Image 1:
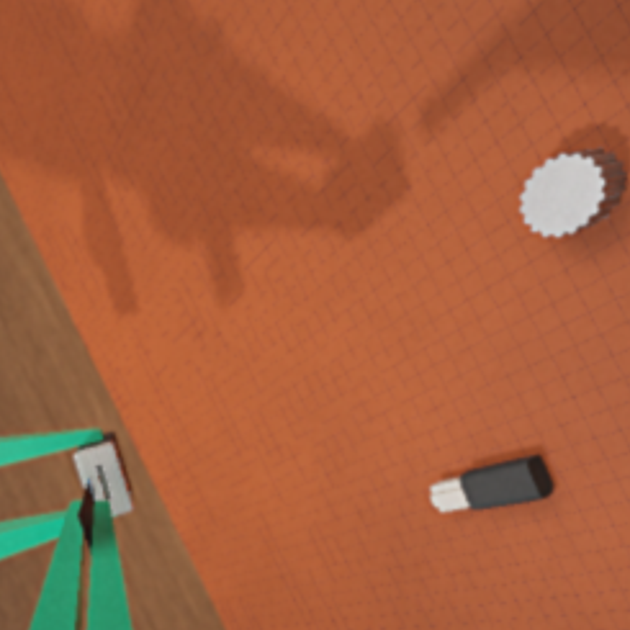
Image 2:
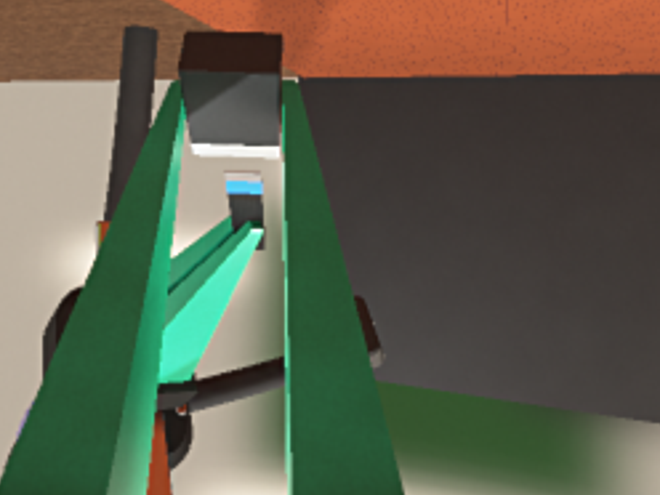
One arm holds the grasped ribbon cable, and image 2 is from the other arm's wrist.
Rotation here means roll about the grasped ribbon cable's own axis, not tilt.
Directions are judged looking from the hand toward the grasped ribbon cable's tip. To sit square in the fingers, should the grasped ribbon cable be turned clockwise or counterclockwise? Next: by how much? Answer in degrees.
clockwise, 16°
